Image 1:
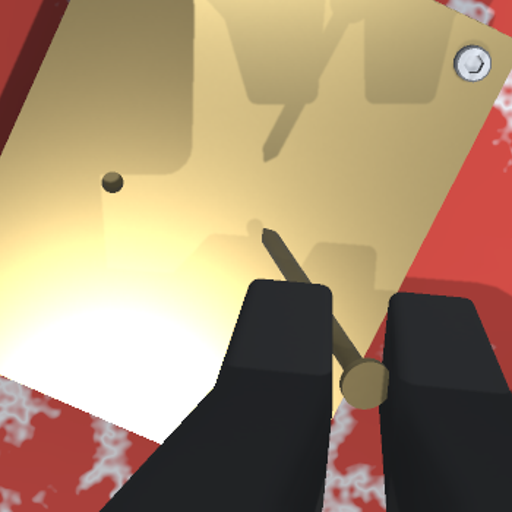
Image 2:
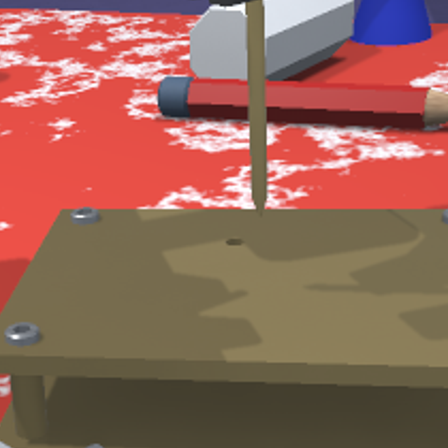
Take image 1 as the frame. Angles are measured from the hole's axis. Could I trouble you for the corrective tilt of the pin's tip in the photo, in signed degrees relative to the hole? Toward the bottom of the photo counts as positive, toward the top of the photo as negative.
+5°
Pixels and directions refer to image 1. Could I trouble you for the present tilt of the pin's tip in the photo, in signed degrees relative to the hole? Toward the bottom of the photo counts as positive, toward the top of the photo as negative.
-5°
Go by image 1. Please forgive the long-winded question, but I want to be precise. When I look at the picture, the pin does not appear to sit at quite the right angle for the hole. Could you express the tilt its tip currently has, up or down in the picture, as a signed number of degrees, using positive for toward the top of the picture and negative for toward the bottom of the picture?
+5°
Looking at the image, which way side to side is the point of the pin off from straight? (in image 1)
Left
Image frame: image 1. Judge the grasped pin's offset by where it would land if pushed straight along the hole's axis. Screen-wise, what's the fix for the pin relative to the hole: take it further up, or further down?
Take it further up on the screen.
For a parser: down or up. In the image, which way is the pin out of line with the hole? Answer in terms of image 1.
down
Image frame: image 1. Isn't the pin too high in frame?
No
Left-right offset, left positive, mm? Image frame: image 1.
-20.7 mm
